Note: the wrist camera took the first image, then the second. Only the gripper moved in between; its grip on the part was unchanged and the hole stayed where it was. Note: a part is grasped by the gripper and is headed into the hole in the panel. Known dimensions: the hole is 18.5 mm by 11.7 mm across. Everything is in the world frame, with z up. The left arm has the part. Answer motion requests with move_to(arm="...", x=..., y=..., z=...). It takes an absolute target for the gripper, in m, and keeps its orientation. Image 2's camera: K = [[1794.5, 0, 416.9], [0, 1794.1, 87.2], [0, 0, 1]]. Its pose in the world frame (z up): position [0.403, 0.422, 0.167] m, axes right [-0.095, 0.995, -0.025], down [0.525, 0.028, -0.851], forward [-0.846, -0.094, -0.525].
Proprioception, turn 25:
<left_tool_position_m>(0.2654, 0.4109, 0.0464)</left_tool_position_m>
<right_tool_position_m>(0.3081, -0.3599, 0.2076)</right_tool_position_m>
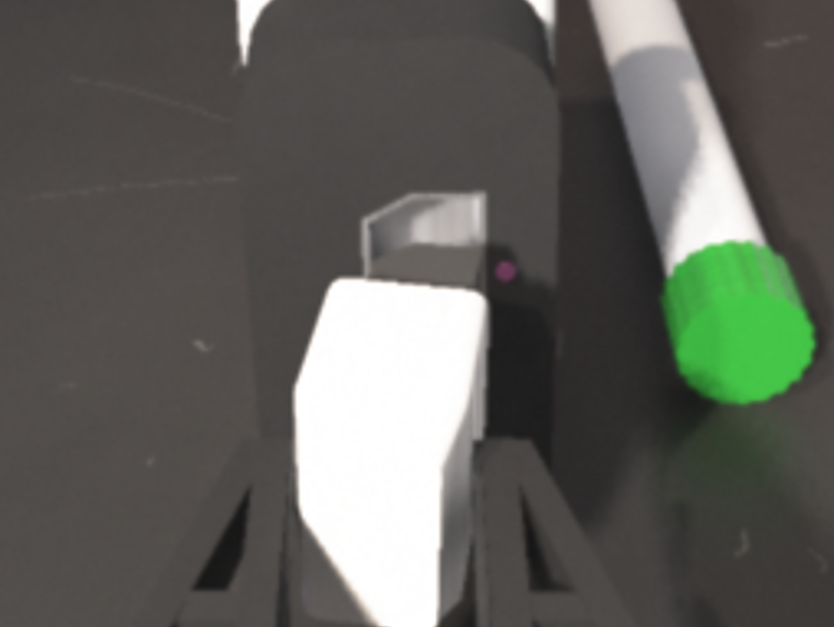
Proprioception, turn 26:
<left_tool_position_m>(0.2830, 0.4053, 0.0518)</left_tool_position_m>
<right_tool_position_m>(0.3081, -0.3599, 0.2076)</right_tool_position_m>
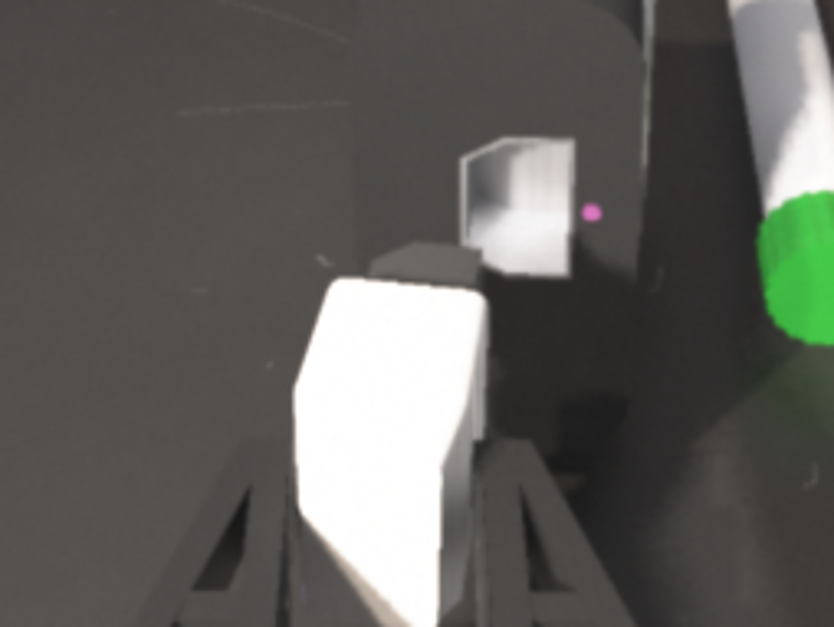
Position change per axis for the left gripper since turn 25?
(0.0176, -0.0056, 0.0054)

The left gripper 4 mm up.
move_to(arm="left", x=0.2830, y=0.4053, z=0.0558)
